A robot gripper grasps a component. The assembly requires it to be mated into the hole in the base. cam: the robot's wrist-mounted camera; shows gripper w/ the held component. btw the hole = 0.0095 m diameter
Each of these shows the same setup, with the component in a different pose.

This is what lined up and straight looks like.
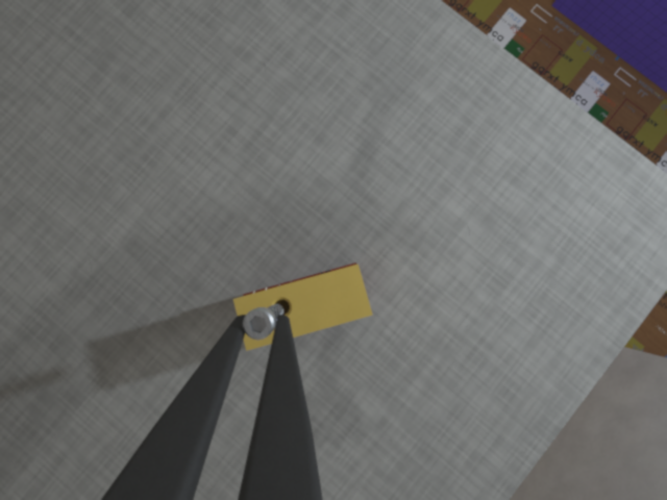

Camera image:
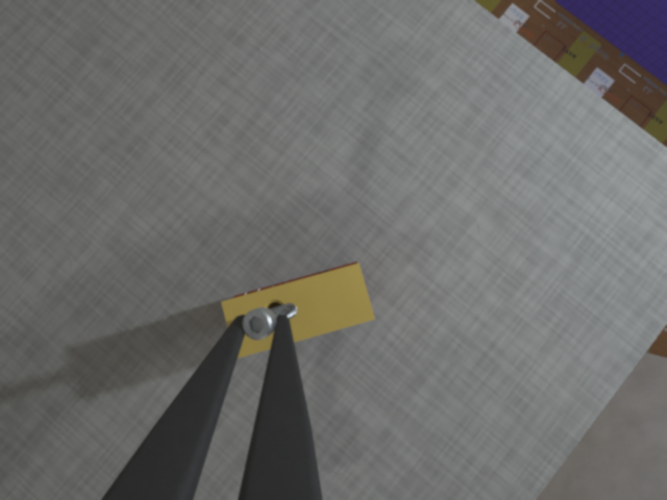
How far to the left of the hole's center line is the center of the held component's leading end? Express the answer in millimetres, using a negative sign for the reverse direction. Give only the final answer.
-8
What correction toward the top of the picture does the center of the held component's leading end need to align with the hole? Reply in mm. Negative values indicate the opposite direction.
-1
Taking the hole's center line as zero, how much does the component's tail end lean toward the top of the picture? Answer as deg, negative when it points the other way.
-0.9
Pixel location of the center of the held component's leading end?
(290, 310)
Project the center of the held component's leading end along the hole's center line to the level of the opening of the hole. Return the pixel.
(290, 310)
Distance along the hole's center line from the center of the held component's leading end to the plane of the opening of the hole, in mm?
Can't tell exactly when looking along the axis: probably 0 to 6 mm. A look from the side would help.

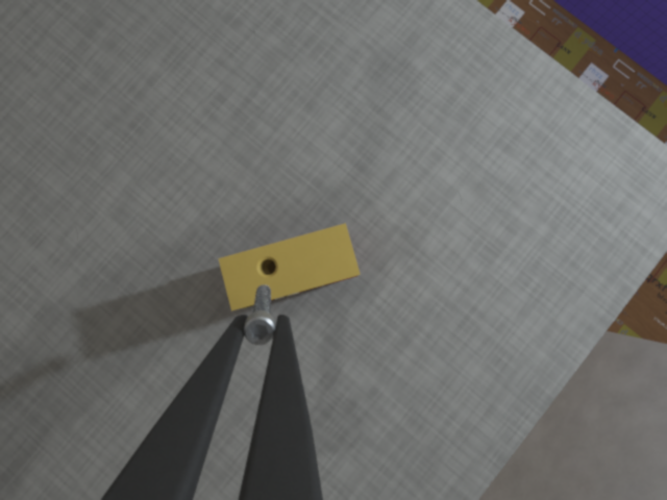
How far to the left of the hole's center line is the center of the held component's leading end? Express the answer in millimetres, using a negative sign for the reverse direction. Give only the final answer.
-1
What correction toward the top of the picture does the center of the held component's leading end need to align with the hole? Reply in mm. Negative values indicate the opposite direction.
13
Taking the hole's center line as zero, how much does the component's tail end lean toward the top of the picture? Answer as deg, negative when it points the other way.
-15.6
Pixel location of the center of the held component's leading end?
(263, 291)
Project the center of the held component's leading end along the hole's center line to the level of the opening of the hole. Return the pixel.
(268, 289)
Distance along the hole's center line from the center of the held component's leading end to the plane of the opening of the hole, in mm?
Can't tell exactly when looking along the axis: probably 0 to 22 mm. A look from the side would help.

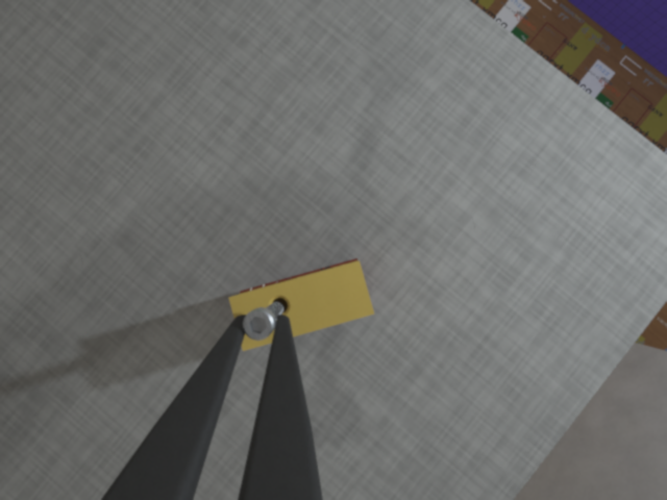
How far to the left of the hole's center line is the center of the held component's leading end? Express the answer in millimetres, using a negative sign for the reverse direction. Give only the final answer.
0
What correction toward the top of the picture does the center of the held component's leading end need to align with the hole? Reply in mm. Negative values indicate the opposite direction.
0
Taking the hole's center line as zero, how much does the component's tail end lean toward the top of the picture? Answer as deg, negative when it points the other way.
-0.1
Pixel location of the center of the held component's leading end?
(276, 309)
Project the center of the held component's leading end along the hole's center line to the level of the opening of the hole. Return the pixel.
(279, 306)
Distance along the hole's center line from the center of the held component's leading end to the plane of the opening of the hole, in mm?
Can't tell exactly when looking along the axis: probably 0 to 17 mm. A look from the side would help.

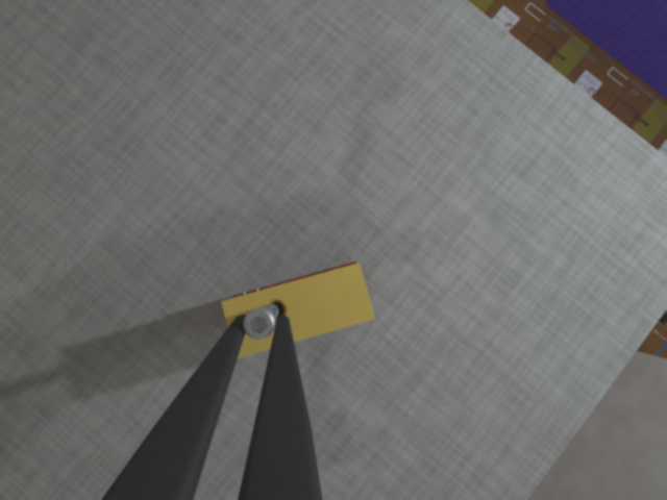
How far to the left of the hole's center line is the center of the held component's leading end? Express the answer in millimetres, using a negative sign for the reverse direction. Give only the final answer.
2
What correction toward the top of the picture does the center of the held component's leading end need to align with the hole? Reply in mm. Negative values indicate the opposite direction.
0
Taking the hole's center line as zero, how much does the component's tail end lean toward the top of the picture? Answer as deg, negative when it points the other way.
-0.2
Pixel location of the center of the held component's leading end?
(271, 310)
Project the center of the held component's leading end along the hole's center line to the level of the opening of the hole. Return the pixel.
(271, 310)
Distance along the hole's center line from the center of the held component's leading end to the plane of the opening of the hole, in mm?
Can't tell exactly when looking along the axis: probably 0 to 5 mm. A look from the side would help.
